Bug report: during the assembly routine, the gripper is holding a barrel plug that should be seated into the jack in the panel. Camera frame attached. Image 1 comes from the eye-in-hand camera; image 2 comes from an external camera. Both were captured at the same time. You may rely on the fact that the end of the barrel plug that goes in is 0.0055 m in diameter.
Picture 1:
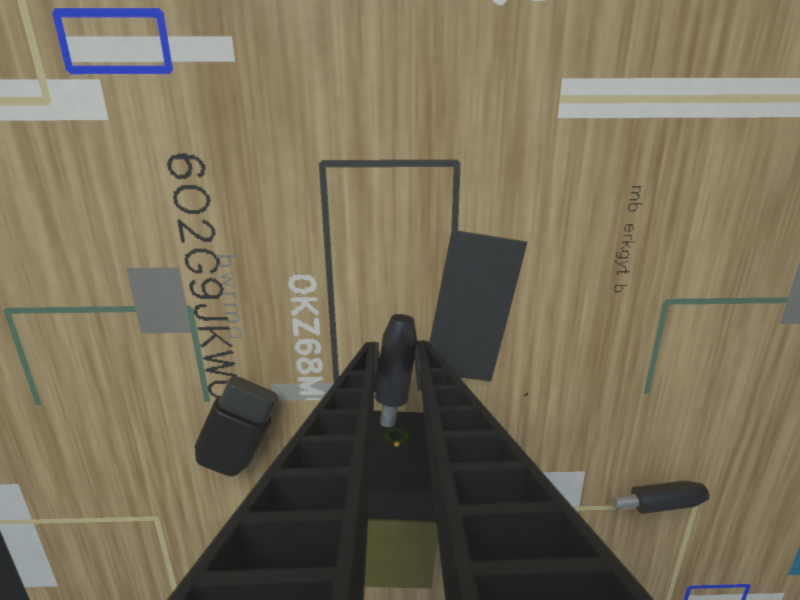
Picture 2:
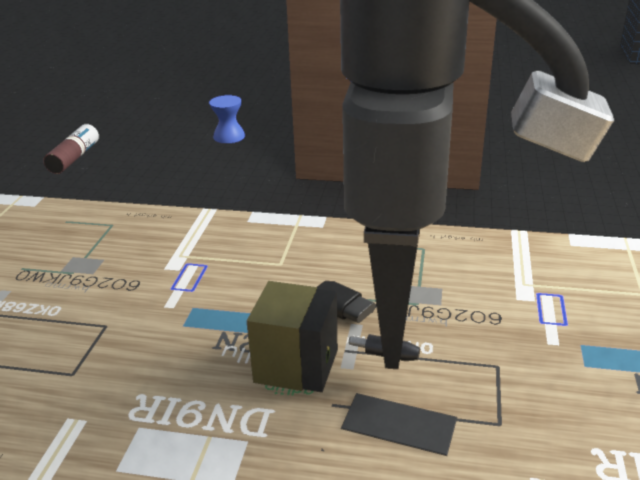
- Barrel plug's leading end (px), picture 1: (387, 424)
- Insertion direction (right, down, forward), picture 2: [-0.97, -0.11, 0.23]
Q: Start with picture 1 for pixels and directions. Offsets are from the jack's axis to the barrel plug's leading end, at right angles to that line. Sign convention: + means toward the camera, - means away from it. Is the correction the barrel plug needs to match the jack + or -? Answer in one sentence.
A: The correction is -.
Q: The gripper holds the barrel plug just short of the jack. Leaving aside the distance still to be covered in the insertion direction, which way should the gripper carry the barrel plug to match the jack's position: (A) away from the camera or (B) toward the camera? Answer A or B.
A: A
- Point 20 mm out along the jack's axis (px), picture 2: (361, 360)
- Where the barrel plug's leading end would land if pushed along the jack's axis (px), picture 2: (329, 337)
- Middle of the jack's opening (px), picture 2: (327, 355)
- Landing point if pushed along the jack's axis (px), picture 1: (385, 452)
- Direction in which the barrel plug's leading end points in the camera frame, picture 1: [-0.13, 0.93, 0.34]
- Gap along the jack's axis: 0.0121 m
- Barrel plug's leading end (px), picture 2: (349, 340)
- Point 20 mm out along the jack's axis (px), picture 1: (399, 390)
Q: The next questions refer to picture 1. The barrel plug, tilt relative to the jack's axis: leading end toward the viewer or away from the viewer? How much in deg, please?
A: 0 deg
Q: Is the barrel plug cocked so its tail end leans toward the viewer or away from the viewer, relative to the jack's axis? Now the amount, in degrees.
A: 0 deg
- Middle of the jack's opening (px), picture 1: (396, 435)
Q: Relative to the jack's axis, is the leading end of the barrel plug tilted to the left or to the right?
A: Left
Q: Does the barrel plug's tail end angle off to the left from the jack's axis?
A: No
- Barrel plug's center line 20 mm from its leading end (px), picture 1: (394, 375)
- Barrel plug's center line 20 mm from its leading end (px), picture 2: (382, 346)
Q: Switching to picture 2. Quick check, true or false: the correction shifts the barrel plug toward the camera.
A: False
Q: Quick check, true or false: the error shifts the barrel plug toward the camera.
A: True
